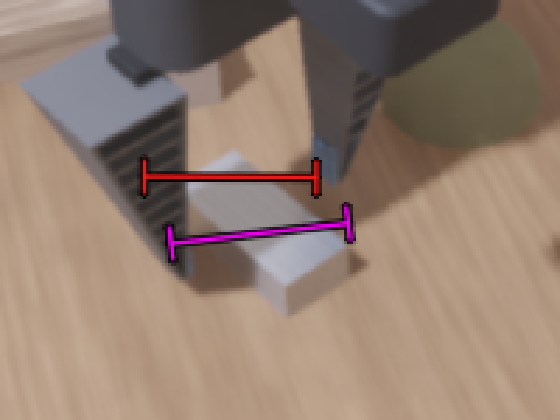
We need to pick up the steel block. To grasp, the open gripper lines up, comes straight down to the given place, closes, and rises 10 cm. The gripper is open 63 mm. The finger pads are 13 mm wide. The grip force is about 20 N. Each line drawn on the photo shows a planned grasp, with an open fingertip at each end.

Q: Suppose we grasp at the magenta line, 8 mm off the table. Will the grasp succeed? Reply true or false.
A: true
